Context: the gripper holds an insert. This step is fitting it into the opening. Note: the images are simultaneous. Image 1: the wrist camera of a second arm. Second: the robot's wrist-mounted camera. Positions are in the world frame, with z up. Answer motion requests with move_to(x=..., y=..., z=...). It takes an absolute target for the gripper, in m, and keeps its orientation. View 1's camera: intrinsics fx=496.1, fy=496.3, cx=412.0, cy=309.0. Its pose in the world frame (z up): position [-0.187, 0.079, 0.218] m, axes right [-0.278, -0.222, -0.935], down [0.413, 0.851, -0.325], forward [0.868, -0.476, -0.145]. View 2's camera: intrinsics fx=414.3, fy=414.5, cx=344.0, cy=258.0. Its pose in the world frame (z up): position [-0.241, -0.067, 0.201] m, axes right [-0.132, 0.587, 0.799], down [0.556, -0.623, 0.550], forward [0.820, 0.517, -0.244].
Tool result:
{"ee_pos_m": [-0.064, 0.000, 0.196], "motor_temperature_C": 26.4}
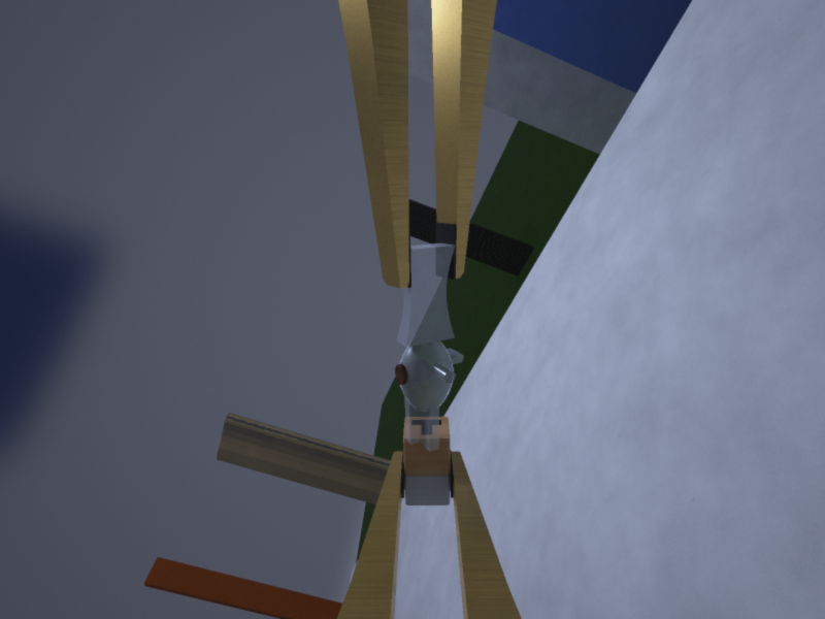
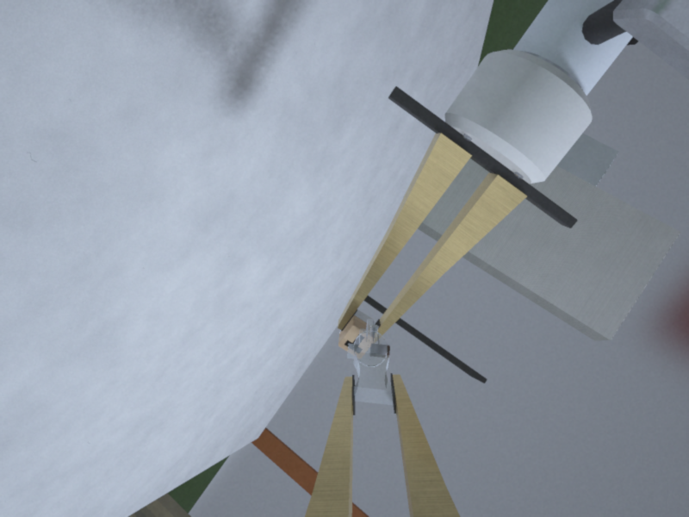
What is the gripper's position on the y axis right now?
0.000
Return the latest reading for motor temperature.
26.4 C
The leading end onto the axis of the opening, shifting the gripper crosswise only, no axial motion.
move_to(x=-0.055, y=-0.009, z=0.195)
